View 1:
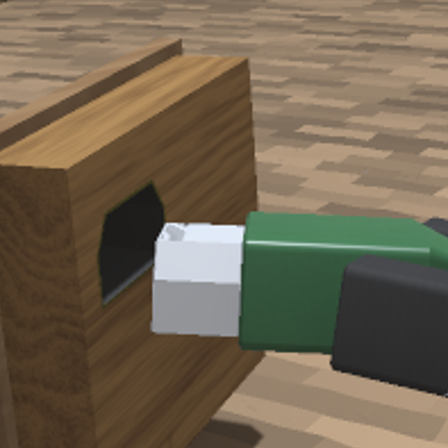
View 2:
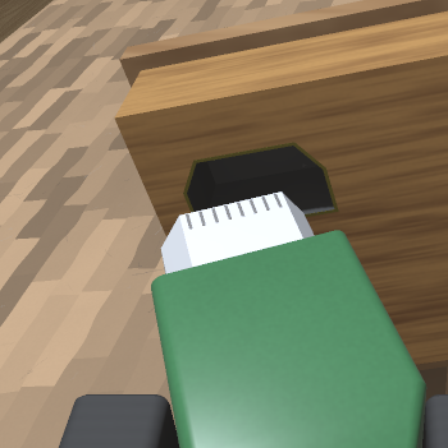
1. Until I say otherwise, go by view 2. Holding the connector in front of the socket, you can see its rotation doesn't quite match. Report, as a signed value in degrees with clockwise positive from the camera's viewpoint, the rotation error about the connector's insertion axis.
+12 degrees
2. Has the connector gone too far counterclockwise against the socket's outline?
No
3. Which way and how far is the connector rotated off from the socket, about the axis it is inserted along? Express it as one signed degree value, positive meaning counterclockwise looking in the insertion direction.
-12°
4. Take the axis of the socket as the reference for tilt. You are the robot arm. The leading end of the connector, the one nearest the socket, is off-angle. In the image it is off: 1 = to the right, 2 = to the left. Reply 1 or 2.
2
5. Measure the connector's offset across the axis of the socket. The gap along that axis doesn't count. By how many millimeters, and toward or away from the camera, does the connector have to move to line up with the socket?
5.2 mm toward the camera.
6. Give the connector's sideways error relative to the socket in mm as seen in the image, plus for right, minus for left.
-1.8 mm
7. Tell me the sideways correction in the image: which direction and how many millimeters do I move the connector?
Right, 1.8 mm
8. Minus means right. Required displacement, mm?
-1.8 mm
